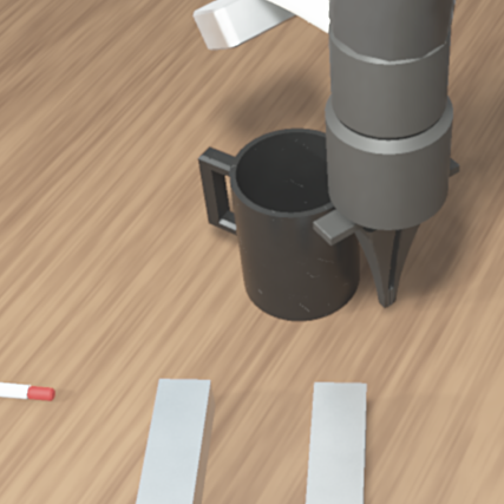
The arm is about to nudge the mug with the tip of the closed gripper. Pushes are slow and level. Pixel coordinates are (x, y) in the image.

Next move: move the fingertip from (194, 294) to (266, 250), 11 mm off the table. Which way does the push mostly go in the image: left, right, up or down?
right

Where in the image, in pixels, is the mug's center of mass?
(289, 229)

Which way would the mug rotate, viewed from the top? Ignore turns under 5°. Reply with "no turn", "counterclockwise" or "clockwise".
clockwise
